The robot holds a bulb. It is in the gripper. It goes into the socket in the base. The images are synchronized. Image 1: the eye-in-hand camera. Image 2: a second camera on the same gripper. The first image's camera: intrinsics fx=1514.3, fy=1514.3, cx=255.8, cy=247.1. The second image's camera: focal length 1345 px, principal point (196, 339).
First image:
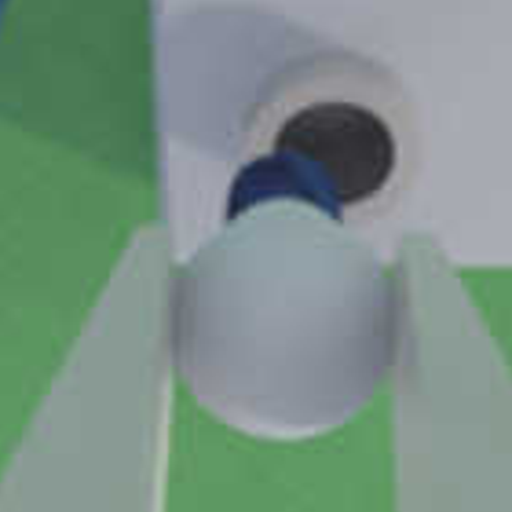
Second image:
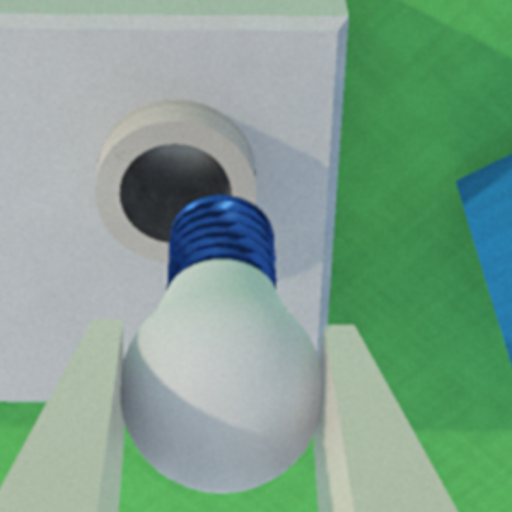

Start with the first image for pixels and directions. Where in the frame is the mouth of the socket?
(333, 155)
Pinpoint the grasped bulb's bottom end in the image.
(283, 202)
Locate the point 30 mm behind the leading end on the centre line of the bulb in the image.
(283, 353)
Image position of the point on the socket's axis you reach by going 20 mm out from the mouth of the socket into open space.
(339, 262)
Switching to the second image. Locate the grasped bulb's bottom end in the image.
(221, 234)
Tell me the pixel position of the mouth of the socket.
(175, 194)
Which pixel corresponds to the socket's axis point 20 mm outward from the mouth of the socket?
(170, 285)
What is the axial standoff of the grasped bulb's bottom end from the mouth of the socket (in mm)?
9.3 mm
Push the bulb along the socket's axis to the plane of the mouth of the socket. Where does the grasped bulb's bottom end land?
(221, 195)
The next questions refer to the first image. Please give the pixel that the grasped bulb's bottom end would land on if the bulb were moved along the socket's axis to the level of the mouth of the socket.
(283, 155)
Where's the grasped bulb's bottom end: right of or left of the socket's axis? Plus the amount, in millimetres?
Left, 5.5 mm
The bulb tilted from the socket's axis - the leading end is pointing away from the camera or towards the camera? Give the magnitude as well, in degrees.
Away, 7°
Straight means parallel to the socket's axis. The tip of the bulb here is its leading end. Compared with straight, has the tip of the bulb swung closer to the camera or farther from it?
farther
